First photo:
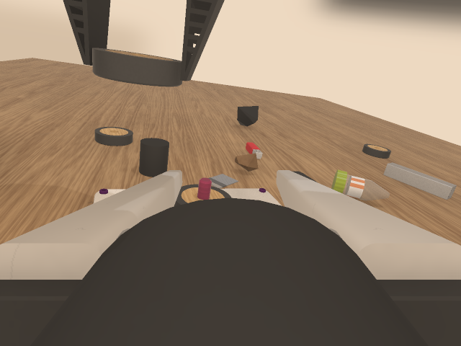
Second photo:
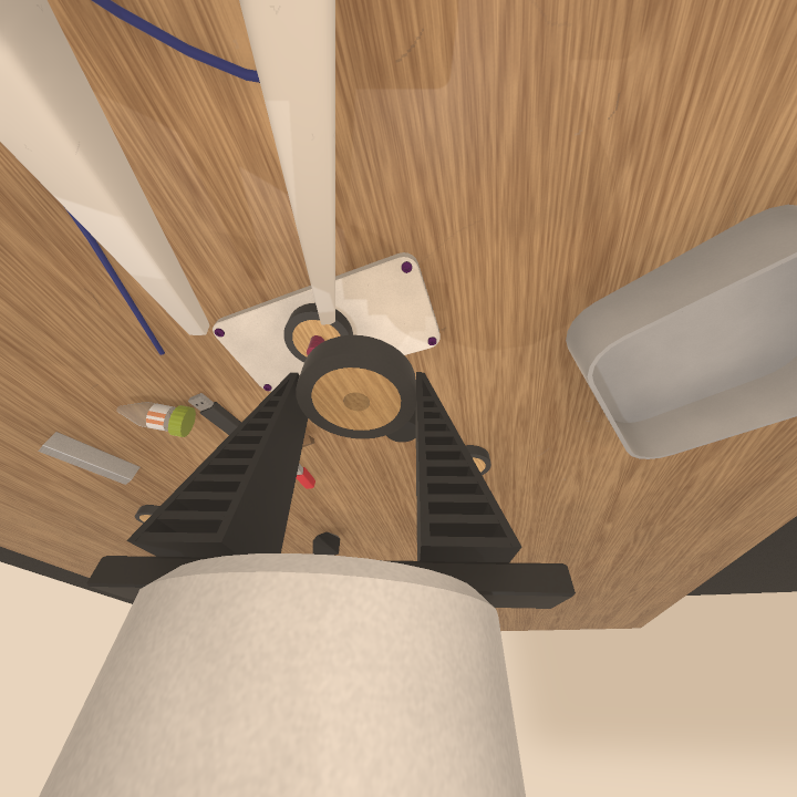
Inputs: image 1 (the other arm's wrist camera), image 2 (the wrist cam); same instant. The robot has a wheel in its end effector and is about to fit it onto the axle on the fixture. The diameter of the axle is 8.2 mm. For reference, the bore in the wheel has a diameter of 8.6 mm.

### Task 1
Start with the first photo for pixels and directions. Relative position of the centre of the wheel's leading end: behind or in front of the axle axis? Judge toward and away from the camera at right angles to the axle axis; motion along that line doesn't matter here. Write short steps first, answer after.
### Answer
The first photo: leading end at (139,79), axle at (205,179)
The second photo: leading end at (359,380), axle at (313,354)
Let g be the gap along the axis, d the offset away from the first photo's camera, and s the offset to the right in the first photo
s ≈ -39.5 mm
In the first photo it looks 41.2 mm out along the axis: 0.92 g + 0.39 d + 0.04 s = 41.2
In the second photo it looks 17.4 mm across the axis (right is positive): 0.54 d - 0.84 s = 17.4
Solving: g = 58.9 mm, d = -29.2 mm
Final answer: In front
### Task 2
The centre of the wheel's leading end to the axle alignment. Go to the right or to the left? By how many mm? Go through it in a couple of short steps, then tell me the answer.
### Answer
Leading end at (139,79), axle at (205,179)
Gap along the axis ≈ 59.1 mm
Pushed straight on, it lands at (134,195)
Its miss has a component of 68.8 px to the left
Scale that way ≈ 1.74 px/mm
Offset = 68.8 / 1.74 = 39.5 mm
Final answer: Right, 39.5 mm
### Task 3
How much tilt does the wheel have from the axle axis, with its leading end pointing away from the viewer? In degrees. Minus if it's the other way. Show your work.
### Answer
If it were straight, the wheel would be seen about 84° from end-on
It's seen about 84° from end-on
Its tail end leans 84 - 84 = 0°
Final answer: 0
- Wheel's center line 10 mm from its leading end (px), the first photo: (140,55)
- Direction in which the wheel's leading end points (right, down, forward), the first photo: [-0.15, 0.92, 0.36]
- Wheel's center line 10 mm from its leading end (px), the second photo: (356,401)
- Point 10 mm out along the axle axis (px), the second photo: (309,366)
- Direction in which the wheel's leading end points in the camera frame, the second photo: [0.02, -0.71, 0.71]
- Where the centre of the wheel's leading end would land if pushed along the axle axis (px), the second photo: (372,297)
